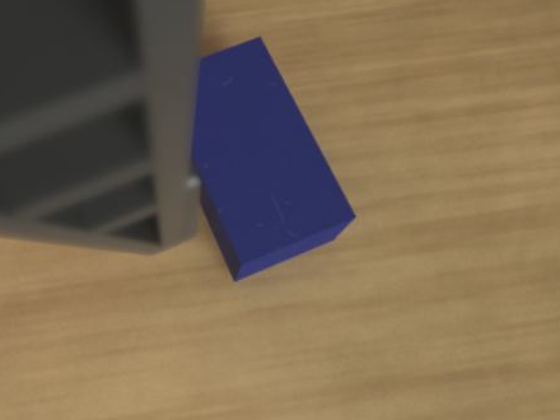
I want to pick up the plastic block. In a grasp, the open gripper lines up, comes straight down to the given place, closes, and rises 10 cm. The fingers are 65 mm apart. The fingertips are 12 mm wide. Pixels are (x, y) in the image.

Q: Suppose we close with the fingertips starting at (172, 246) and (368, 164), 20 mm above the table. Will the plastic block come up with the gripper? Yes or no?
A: Yes
